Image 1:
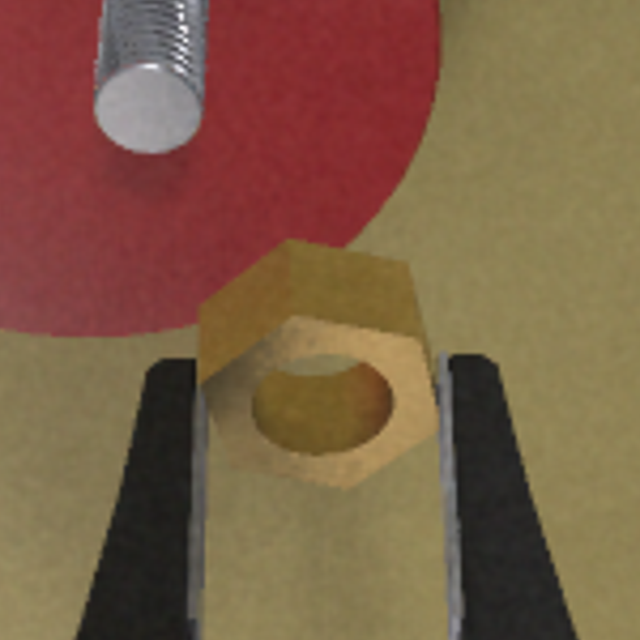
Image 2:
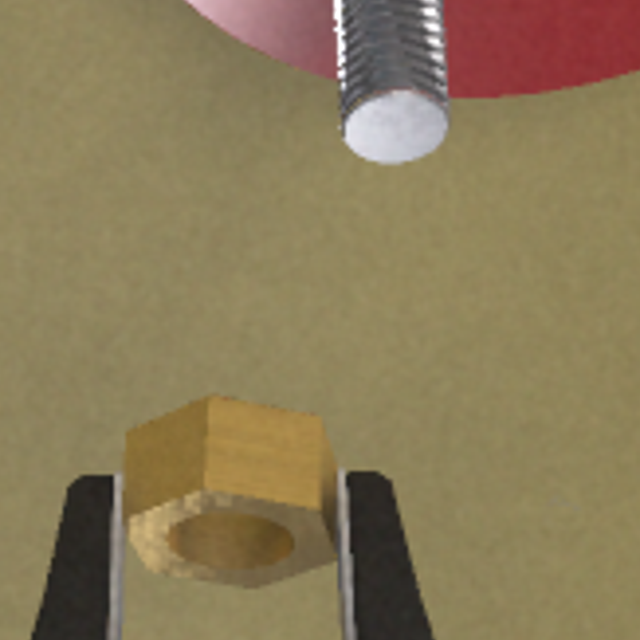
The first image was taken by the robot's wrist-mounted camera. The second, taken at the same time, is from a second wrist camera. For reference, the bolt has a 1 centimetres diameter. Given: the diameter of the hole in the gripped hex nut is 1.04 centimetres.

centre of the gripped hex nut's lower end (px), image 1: (315, 326)
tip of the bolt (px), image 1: (148, 111)
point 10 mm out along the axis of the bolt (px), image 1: (143, 182)
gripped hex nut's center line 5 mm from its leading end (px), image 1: (319, 372)
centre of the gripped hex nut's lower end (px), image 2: (234, 449)
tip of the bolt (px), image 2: (395, 130)
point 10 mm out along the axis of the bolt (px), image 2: (400, 221)
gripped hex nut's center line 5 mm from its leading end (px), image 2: (232, 503)
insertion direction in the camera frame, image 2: [0.01, -0.91, 0.42]
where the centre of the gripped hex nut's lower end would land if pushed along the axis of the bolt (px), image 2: (235, 149)
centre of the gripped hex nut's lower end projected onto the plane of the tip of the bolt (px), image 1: (309, 83)
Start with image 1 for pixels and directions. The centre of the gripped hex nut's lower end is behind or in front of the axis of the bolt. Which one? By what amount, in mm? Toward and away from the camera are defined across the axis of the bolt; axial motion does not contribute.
in front, 3 mm
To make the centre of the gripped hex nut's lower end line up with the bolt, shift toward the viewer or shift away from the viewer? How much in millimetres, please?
away, 3 mm
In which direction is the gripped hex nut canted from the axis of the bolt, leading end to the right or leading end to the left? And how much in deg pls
left, 2 degrees
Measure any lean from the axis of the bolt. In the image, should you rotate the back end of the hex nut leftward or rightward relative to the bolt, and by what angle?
Leftward, 2°
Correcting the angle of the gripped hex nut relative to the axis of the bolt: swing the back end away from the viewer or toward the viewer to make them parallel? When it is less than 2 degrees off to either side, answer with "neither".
neither
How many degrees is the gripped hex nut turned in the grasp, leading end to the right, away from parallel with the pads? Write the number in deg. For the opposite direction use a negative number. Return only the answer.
-3
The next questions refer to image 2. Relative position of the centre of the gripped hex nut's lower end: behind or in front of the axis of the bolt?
behind
